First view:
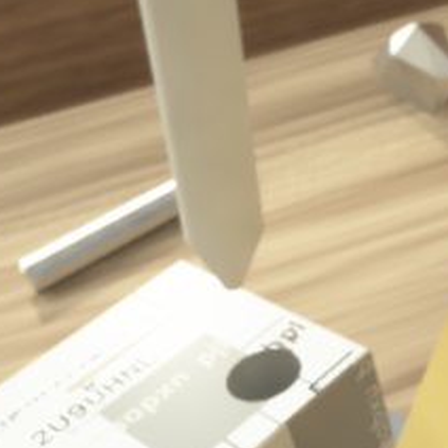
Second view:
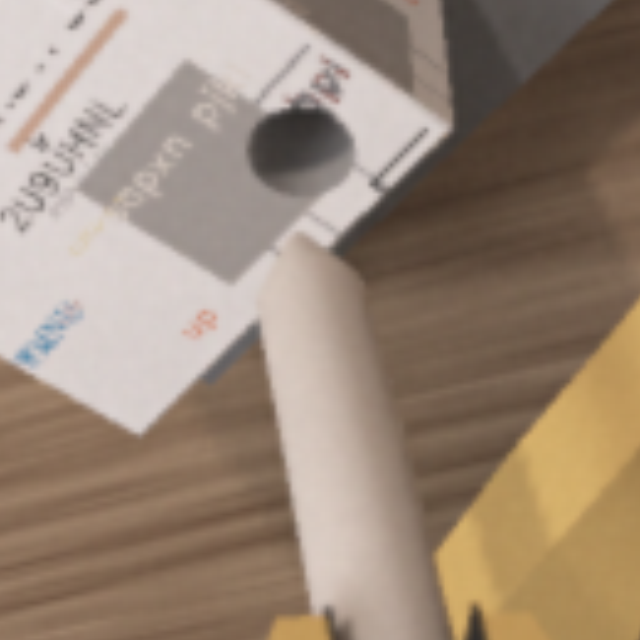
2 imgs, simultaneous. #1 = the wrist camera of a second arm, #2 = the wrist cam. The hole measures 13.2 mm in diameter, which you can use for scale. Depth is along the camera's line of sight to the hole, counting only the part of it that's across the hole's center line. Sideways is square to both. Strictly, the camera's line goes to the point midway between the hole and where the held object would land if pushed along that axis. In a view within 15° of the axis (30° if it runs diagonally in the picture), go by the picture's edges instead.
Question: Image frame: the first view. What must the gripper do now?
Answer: Swing the grasped component's back end 8° to the left and 4° away from the viewer, pivoting on its tip. Then push it straight in.
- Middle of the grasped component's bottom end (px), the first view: [233, 285]
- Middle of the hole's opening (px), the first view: [264, 374]
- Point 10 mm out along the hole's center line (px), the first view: [248, 330]
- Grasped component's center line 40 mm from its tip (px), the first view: [196, 53]
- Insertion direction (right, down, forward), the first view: [0.13, 0.79, 0.60]
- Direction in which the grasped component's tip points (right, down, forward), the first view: [-0.02, 0.79, 0.62]
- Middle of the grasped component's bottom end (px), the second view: [298, 242]
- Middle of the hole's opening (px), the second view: [301, 152]
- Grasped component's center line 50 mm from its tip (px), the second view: [370, 566]
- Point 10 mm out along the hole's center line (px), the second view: [300, 197]
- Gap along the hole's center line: 19.4 mm
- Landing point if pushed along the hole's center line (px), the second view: [301, 151]
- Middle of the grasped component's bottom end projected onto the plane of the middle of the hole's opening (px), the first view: [264, 373]
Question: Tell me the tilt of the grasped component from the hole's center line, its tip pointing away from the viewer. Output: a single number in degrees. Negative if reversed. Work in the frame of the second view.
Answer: -1
